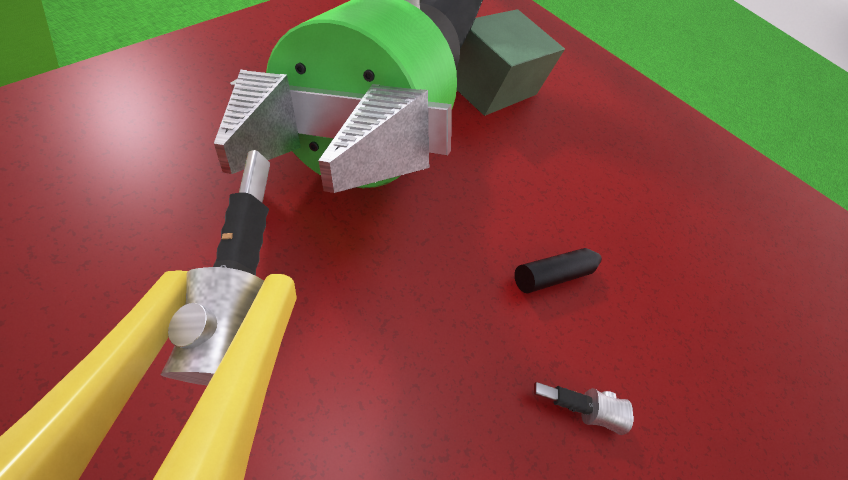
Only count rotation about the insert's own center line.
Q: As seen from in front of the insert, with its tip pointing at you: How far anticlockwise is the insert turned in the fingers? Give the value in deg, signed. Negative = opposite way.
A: -17
